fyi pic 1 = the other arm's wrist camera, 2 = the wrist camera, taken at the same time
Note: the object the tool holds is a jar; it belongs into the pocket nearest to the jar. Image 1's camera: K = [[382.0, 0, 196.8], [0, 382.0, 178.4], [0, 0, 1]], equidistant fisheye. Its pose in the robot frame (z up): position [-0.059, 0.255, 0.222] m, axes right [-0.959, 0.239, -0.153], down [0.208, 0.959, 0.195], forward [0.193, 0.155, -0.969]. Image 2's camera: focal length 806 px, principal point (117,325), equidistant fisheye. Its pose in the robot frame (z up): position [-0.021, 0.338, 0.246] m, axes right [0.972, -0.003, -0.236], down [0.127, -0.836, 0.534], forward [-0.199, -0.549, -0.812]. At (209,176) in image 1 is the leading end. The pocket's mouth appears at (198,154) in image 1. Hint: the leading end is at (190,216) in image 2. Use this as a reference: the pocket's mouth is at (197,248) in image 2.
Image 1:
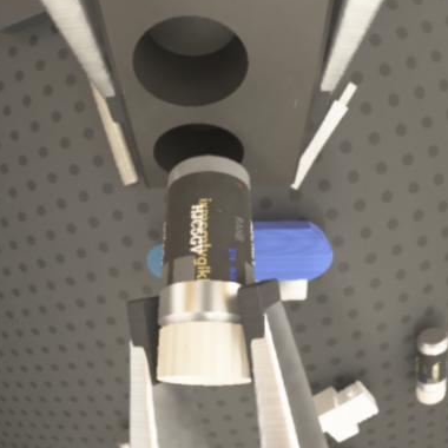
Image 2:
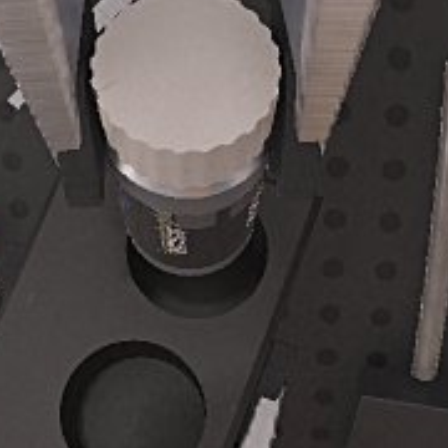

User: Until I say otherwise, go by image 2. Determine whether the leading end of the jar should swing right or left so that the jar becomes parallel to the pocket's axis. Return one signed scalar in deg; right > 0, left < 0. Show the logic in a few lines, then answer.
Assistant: Leading end at (190,216)
50 mm back along its center line: (186,97)
If it were straight, that would be at (184,94)
The difference has a component of 2.5 px right
At about 7.81 px/mm, that's 2.5 / 7.81 = 0.3 mm
Its rear end leans asin(0.3 / 50) = 0° that way
Answer: 0

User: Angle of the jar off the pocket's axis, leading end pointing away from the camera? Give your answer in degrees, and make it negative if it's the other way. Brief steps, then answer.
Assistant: Leading end at (190,216)
50 mm back along its center line: (186,97)
If it were straight, that would be at (184,94)
The difference has a component of 2.5 px closer to the camera
At about 6.89 px/mm, that's 2.5 / 6.89 = 0.4 mm
Its rear end leans asin(0.4 / 50) = 0° that way
Answer: 0

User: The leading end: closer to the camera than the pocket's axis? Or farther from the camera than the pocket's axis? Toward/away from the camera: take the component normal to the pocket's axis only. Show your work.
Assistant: Image 2: leading end at (190,216), pocket at (197,248)
Image 1: leading end at (209,176), pocket at (198,154)
Let g be the gap along the axis, d the offset away from image 2's camera, and s the offset to the right in image 2
s ≈ -1.2 mm
In image 2 it looks 6.2 mm out along the axis: 0.27 g + 0.96 d + 0.01 s = 6.2
In image 1 it looks 6.4 mm out along the axis: 0.78 g + 0.56 d + 0.28 s = 6.4
Solving: g = 5.0 mm, d = 5.1 mm
Answer: farther
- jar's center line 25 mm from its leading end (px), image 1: (208,252)
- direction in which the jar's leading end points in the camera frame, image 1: [0.03, -0.81, 0.58]
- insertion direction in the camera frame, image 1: [0.02, -0.82, 0.58]
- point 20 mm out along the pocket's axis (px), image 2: (196,216)
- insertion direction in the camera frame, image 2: [0.10, 0.18, 0.98]
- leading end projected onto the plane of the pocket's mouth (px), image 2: (190,224)
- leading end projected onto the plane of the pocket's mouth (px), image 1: (209,162)

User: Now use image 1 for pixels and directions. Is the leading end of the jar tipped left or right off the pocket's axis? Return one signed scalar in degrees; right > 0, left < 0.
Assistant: 1

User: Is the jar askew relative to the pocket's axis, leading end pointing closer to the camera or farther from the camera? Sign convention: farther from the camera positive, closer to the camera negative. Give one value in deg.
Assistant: 0

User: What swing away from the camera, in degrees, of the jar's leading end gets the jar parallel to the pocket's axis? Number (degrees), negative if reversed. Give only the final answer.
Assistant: 0
